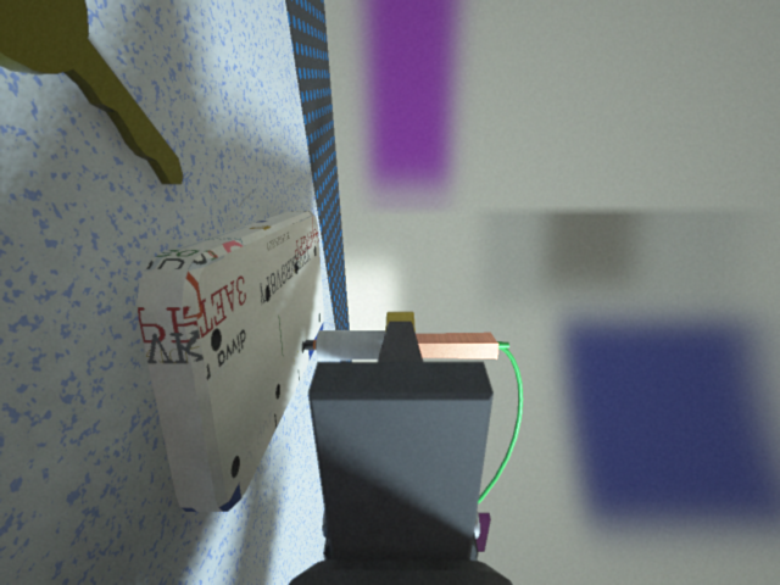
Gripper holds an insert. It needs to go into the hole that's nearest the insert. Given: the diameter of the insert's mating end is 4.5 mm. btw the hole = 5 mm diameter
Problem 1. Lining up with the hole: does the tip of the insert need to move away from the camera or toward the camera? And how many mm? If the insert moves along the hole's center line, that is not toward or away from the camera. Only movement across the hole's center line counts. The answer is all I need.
3.4 mm toward
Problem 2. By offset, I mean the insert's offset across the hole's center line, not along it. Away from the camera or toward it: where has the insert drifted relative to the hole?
Away from it
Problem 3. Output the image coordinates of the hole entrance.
(303, 347)
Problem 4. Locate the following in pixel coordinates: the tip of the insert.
(305, 345)
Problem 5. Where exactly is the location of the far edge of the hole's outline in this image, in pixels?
(304, 347)
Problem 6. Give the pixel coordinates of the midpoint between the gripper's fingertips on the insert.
(400, 337)
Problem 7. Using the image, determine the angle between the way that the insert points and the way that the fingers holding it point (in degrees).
90
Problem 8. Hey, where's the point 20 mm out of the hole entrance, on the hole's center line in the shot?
(352, 347)
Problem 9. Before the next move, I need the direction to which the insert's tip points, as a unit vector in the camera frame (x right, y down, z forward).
[-1.00, 0.00, 0.01]
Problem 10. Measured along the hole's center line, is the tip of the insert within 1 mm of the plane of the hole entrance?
Yes
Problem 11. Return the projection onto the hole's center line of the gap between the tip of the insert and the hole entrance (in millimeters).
0.2
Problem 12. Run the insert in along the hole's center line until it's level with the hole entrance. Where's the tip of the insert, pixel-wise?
(305, 345)
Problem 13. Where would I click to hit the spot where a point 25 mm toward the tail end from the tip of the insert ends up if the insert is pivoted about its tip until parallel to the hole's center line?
(365, 345)
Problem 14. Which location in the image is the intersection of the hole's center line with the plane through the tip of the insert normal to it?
(303, 347)
